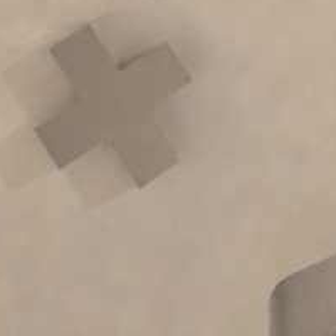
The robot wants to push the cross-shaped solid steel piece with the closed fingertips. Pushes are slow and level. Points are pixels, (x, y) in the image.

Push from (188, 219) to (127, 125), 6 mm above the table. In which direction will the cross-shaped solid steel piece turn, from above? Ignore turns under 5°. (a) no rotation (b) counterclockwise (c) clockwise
a
